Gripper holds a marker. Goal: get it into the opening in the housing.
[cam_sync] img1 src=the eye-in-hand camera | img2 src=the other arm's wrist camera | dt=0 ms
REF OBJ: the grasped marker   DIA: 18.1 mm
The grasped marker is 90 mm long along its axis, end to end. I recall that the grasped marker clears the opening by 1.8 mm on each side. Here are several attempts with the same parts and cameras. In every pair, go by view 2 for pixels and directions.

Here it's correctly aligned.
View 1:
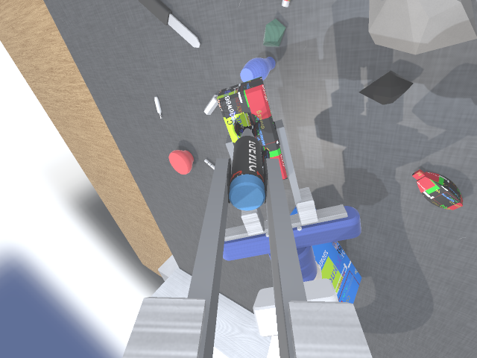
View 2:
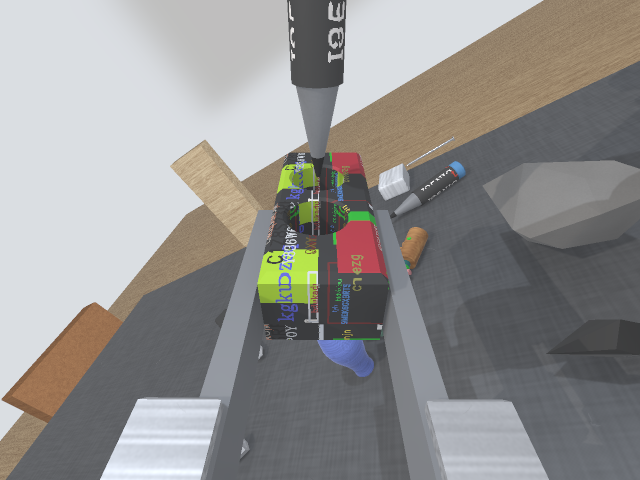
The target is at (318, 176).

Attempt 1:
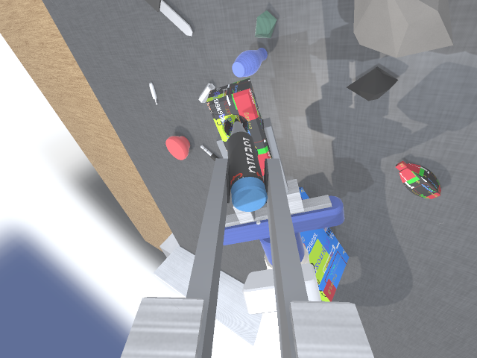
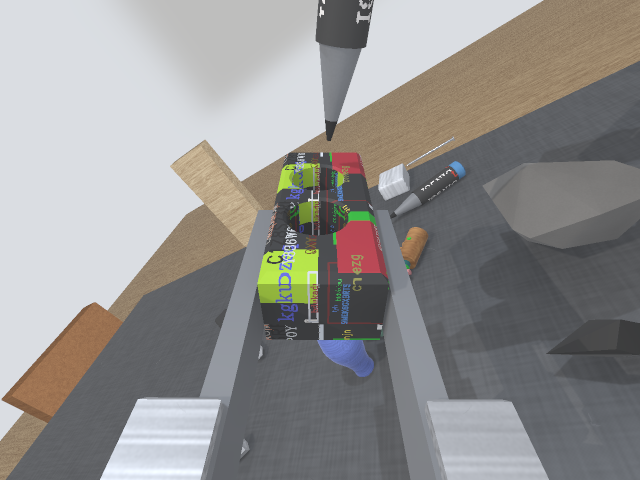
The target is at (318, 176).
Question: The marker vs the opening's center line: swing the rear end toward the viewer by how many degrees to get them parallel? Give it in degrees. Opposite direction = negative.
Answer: -2
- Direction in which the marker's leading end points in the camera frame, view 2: [-0.10, 0.76, 0.64]

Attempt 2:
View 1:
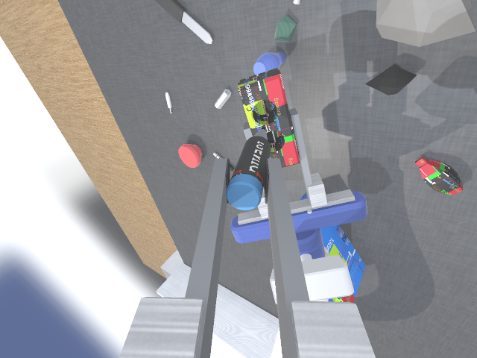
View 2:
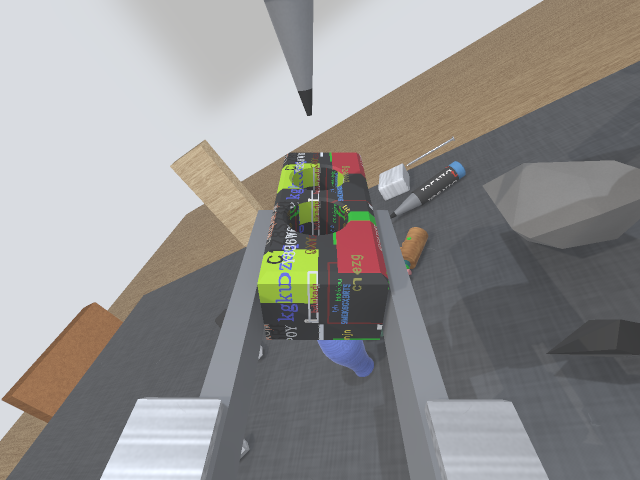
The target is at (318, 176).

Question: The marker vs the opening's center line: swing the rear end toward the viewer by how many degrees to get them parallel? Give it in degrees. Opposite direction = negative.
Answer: 3
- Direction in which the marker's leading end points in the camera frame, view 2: [0.17, 0.81, 0.56]

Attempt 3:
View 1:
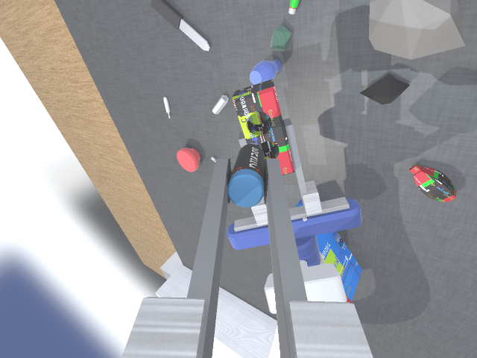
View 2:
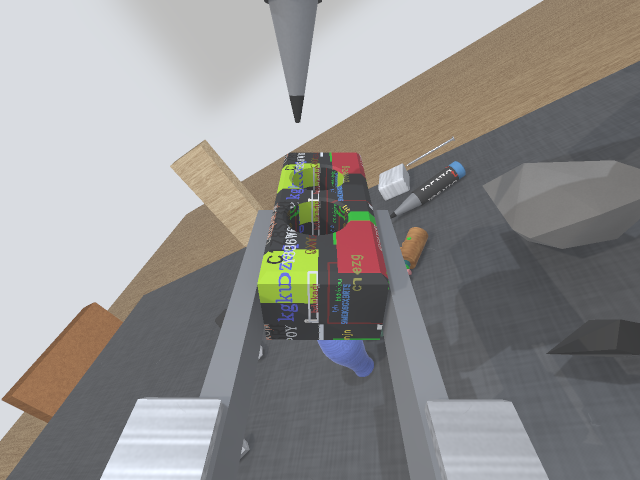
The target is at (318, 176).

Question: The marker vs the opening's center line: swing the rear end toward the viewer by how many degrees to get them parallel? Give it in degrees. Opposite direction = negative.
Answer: 11
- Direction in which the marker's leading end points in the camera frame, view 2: [0.01, 0.90, 0.45]

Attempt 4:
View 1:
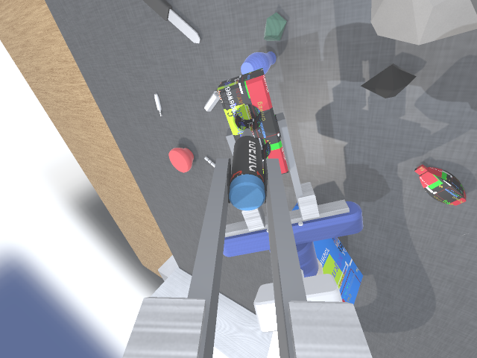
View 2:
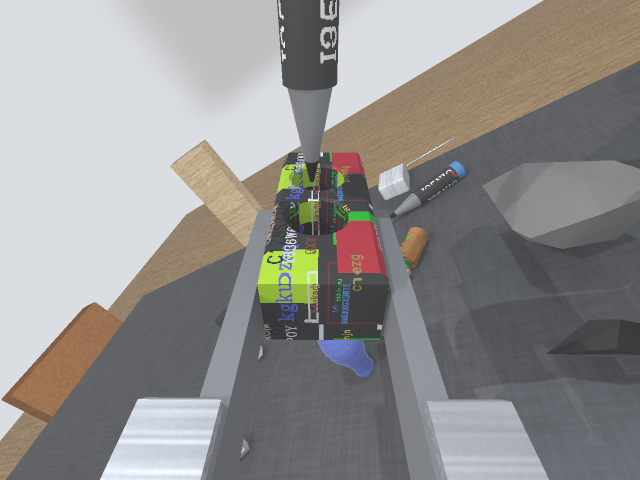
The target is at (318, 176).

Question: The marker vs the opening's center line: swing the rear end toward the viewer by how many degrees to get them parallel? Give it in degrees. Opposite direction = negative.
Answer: 0
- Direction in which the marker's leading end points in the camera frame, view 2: [0.01, 0.79, 0.62]

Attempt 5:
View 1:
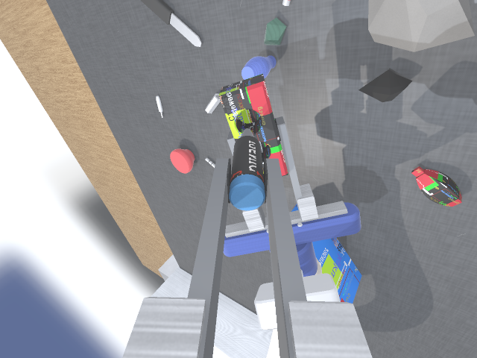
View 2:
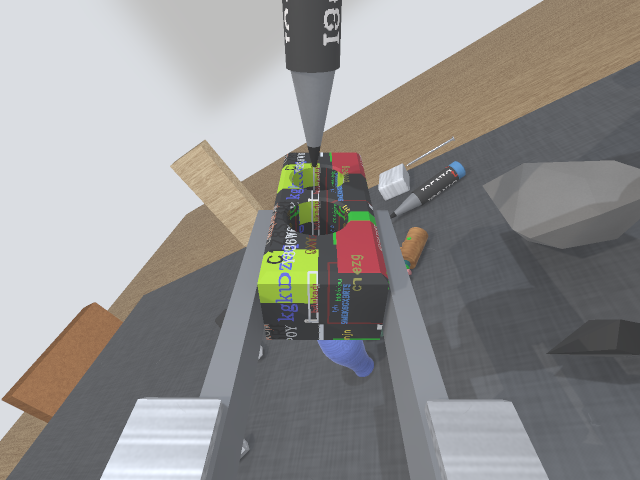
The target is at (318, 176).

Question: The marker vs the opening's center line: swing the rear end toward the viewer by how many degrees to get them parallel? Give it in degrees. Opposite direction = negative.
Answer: 0
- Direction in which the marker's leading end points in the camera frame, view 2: [0.01, 0.79, 0.61]
